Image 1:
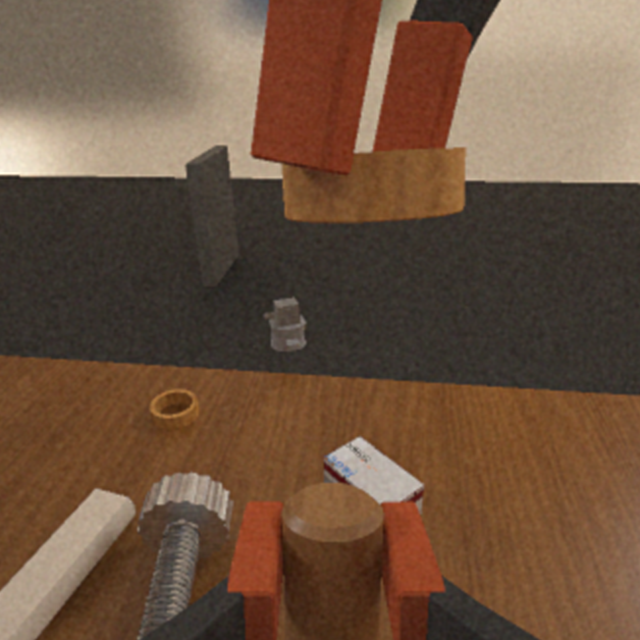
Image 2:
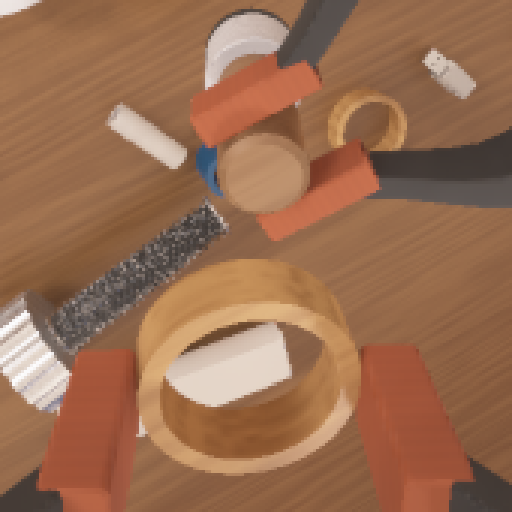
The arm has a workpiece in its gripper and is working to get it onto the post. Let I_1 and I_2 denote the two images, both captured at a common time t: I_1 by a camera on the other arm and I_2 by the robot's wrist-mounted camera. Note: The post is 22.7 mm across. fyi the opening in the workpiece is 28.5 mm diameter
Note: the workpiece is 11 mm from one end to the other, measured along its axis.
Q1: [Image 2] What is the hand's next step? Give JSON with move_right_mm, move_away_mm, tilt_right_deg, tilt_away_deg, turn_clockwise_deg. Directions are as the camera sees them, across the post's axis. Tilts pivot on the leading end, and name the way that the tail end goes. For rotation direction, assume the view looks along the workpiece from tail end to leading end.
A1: {"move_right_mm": 6.9, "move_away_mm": 5.1, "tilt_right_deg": -6, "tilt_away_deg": -1, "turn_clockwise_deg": 0}
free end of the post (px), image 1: [332, 503]
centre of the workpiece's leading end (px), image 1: [372, 212]
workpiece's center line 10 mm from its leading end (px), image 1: [371, 159]
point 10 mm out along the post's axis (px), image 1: [333, 462]
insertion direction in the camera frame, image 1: [0.00, 0.97, 0.25]
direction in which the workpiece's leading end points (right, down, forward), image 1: [0.05, 0.94, 0.34]
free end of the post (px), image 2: [264, 178]
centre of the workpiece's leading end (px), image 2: [242, 344]
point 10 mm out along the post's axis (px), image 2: [267, 200]
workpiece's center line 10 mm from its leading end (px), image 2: [250, 388]
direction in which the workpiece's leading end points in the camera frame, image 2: [-0.13, -0.43, 0.89]
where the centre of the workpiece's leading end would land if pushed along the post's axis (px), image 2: [234, 162]
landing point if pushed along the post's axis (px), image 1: [365, 494]
